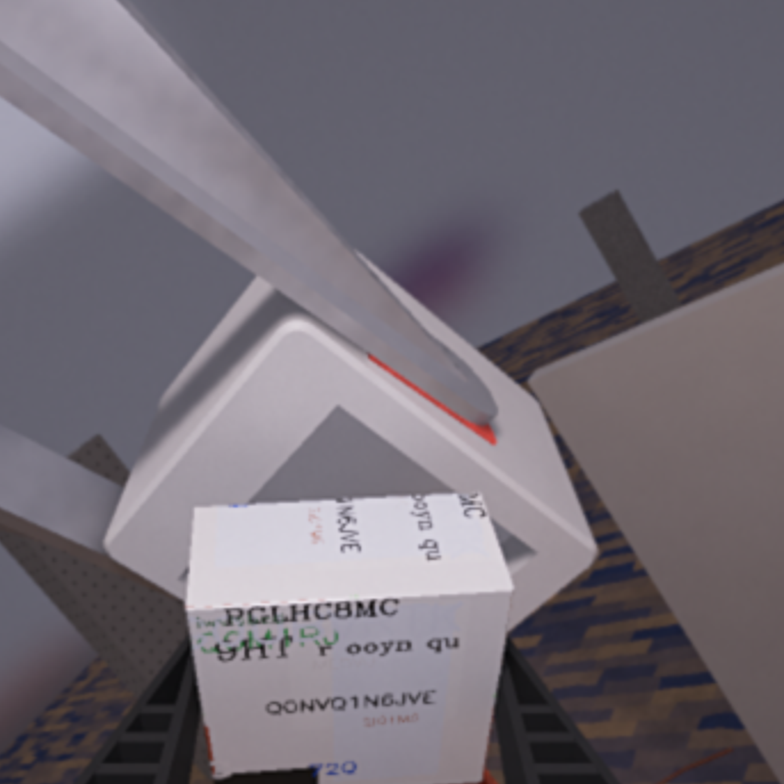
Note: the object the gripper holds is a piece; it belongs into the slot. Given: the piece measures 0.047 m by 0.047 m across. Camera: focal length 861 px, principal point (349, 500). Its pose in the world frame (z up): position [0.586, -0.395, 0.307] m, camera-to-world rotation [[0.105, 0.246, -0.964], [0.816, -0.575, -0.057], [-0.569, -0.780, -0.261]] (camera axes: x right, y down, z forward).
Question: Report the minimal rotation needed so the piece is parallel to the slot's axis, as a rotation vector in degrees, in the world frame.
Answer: [-2, -6, -2]
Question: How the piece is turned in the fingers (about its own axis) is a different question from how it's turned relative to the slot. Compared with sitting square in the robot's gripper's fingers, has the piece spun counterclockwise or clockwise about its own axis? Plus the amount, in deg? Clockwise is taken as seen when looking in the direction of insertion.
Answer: 0°
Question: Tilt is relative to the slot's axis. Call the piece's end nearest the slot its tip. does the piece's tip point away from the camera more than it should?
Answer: no
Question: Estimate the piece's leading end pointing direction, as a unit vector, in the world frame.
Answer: [-0.92, 0.23, 0.32]
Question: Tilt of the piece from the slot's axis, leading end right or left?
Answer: left
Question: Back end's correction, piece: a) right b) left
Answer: b
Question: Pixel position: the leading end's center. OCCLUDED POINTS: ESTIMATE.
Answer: (339, 602)
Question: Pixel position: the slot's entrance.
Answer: (355, 566)
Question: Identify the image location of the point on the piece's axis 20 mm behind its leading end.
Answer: (349, 688)
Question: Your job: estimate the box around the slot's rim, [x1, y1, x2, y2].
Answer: [176, 404, 538, 694]
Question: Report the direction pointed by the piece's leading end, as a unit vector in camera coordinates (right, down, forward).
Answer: [-0.09, -0.60, 0.79]
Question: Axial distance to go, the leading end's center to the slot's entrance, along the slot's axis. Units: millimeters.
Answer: 10.9 mm
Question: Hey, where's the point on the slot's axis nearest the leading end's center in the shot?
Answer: (356, 603)
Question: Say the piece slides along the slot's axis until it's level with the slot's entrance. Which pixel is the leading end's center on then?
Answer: (340, 565)
